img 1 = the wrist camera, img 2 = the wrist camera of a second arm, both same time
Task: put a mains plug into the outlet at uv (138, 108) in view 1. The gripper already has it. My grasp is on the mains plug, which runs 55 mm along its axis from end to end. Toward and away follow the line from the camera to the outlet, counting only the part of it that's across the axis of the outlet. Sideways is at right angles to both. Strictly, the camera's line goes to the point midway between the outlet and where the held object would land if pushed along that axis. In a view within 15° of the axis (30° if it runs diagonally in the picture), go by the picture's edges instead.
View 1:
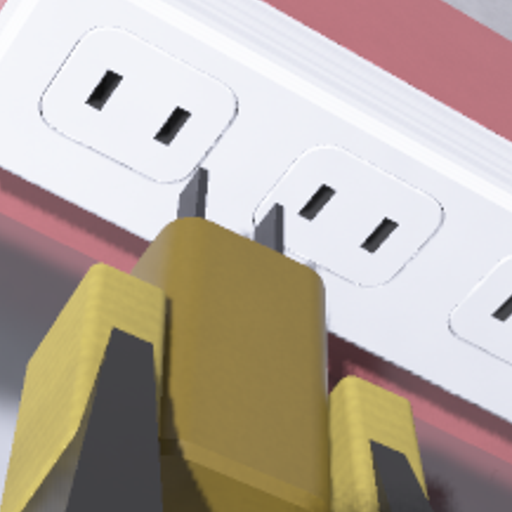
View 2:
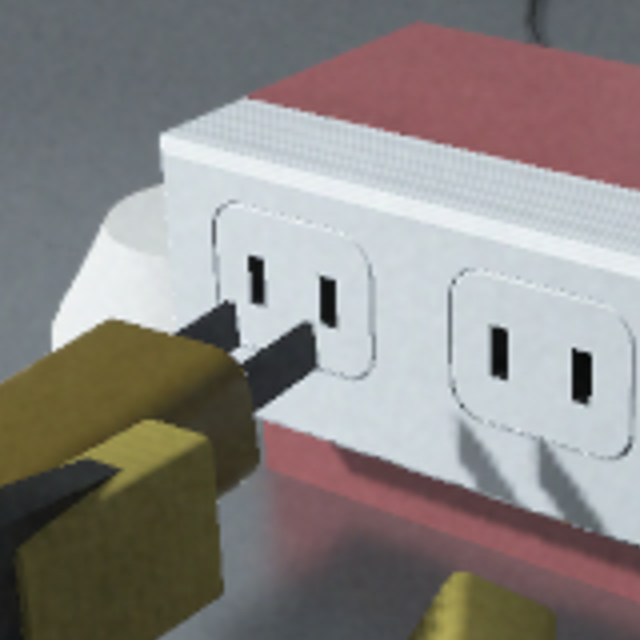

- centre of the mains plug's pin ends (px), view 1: [232, 198]
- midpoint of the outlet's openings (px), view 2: [292, 291]
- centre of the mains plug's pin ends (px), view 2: [273, 332]
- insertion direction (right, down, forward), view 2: [0.52, -0.33, 0.79]
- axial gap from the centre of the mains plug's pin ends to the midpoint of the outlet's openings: 21 mm
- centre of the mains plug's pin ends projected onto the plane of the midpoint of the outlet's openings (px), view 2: [371, 274]
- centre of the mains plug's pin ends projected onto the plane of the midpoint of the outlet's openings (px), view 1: [233, 120]
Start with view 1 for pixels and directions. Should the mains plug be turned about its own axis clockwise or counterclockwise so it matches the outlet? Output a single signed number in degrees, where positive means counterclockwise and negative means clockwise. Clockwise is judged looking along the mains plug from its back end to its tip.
-2
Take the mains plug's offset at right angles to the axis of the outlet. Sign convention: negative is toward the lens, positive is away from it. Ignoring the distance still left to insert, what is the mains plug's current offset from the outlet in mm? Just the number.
1
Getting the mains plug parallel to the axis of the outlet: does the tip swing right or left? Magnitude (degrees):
1° left
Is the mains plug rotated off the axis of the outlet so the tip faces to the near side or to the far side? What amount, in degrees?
3° to the near side
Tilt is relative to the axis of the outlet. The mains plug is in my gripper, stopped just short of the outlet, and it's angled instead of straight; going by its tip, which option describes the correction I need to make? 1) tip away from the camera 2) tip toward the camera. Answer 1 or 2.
1
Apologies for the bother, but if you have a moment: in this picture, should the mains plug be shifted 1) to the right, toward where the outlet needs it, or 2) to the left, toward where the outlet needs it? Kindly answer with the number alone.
2
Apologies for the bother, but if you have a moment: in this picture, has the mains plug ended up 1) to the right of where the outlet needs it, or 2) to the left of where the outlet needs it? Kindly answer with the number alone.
1
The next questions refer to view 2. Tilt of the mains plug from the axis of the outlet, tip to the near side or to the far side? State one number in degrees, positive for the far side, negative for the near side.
-2
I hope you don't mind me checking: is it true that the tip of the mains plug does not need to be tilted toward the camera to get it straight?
Yes
